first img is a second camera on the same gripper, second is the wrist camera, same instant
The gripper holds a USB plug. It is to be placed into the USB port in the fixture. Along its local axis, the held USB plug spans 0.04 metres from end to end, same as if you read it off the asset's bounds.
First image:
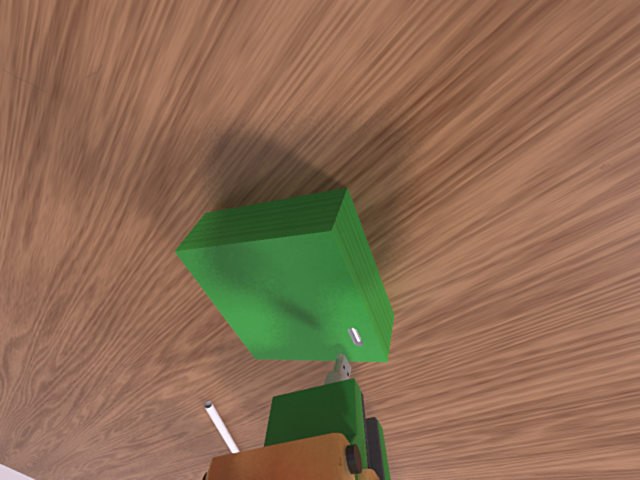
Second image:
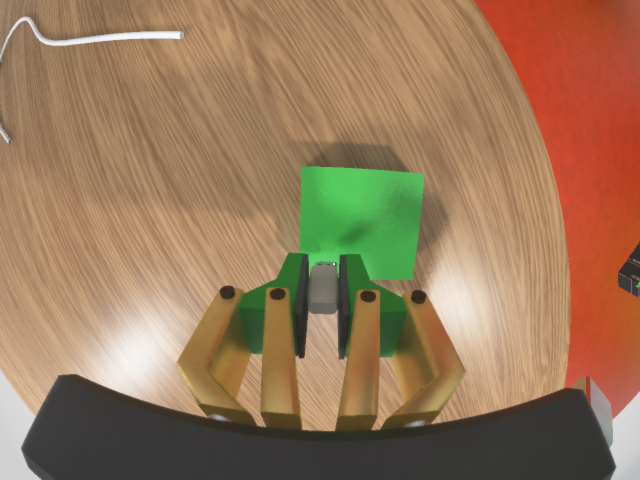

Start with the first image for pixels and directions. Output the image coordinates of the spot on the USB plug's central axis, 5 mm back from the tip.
[340, 375]

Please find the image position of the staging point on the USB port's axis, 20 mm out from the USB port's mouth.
[342, 397]

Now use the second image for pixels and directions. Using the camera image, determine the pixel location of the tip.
[324, 264]

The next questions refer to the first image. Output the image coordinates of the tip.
[344, 360]

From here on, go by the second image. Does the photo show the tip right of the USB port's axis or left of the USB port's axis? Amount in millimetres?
1.6 mm left

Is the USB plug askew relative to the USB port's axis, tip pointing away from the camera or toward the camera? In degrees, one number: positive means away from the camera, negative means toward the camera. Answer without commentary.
0

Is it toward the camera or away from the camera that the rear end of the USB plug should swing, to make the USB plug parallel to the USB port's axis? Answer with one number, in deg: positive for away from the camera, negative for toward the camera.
0

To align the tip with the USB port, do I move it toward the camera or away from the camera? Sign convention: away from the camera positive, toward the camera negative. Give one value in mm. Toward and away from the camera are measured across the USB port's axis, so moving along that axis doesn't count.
+2.7

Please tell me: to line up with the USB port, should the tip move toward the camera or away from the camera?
Away

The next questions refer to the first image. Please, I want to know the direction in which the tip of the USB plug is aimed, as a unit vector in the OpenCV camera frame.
[0.26, -0.64, 0.72]

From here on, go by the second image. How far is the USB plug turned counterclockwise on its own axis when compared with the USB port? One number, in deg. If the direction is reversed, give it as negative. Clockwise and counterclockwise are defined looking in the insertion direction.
+1

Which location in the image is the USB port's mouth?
[327, 264]

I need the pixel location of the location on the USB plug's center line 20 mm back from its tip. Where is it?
[323, 282]

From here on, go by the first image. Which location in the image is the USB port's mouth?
[355, 337]

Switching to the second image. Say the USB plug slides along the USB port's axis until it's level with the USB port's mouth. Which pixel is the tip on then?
[324, 259]

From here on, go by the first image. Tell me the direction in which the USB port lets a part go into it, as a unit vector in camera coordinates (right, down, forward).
[0.25, -0.64, 0.72]

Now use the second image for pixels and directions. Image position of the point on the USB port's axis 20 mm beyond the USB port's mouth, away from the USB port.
[327, 281]

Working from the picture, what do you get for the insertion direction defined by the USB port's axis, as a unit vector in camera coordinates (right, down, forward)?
[0.03, -0.26, 0.97]

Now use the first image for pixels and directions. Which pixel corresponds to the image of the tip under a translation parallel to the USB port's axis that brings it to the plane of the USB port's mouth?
[349, 340]
